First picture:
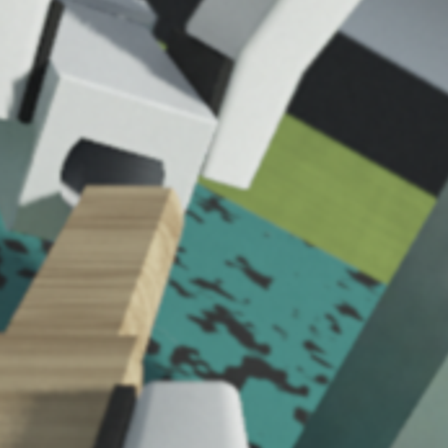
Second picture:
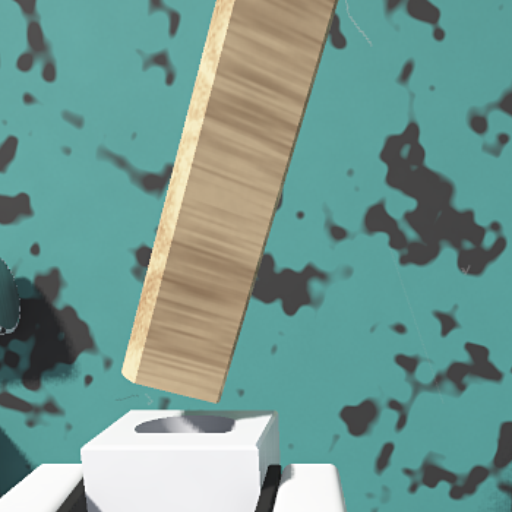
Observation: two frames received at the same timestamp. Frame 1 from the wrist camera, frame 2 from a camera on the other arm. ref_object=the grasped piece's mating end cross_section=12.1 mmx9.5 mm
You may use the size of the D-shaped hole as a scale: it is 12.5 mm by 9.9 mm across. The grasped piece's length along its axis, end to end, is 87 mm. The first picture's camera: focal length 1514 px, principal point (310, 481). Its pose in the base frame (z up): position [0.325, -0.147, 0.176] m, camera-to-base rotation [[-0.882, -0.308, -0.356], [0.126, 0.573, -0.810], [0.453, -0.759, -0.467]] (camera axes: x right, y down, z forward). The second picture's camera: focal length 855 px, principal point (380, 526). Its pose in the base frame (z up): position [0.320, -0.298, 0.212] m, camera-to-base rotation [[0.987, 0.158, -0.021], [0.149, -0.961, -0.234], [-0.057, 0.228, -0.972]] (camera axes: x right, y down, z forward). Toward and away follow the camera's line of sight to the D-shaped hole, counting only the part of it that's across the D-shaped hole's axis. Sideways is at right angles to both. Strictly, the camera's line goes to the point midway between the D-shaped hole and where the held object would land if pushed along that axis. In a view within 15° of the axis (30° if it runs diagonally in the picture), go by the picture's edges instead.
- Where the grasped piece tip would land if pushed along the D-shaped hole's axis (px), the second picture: (174, 421)
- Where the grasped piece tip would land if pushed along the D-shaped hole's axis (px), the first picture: (123, 201)
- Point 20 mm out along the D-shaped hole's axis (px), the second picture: (174, 253)
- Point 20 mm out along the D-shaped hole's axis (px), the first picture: (149, 244)

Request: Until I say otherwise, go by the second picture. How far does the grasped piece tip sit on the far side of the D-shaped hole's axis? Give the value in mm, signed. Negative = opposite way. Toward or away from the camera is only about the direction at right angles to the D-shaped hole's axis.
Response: 2.9

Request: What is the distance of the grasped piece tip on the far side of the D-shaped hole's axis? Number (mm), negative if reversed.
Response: 2.9

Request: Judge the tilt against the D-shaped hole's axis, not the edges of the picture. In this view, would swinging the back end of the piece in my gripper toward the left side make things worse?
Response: No

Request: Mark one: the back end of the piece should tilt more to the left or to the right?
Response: left
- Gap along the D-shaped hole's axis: 4.5 mm
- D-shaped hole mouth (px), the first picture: (113, 177)
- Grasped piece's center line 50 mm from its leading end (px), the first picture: (60, 380)

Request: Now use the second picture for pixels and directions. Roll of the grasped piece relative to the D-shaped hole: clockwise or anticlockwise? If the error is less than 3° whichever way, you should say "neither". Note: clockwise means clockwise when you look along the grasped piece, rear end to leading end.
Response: Anticlockwise
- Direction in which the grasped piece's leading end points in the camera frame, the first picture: [0.02, -0.44, 0.90]
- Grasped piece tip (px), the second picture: (171, 385)
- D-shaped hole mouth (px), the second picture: (187, 426)
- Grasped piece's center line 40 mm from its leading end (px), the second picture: (267, 37)
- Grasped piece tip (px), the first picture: (131, 215)
